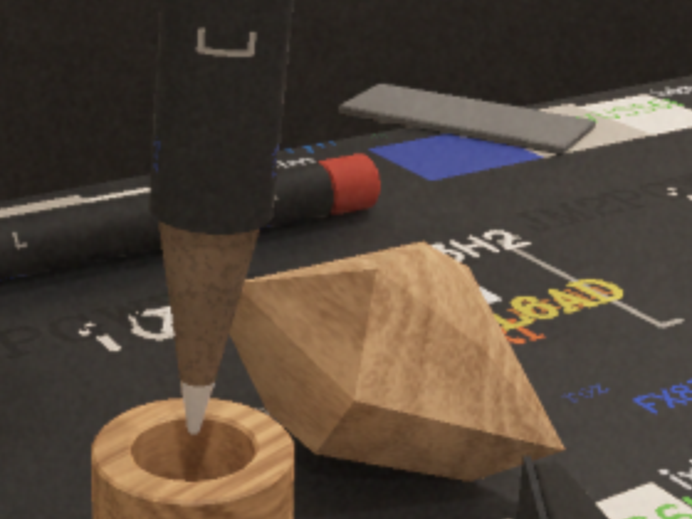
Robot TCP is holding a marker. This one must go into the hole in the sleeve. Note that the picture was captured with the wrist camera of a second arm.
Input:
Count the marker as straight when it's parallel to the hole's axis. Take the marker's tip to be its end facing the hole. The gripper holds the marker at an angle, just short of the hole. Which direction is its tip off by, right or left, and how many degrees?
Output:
Left, 3.8 degrees
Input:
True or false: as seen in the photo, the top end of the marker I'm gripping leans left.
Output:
False
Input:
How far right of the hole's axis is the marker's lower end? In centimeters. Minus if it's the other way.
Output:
0.01
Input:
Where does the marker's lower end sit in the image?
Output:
(193, 430)
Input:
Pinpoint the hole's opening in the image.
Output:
(192, 445)
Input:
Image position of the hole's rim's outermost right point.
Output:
(254, 445)
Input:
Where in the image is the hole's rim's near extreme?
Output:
(192, 479)
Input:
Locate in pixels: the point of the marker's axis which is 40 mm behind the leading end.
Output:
(217, 118)
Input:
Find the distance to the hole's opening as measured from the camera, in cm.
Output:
17.8 cm
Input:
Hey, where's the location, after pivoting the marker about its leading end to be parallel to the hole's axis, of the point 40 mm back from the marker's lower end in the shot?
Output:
(194, 115)
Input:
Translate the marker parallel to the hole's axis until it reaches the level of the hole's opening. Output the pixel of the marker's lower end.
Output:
(193, 444)
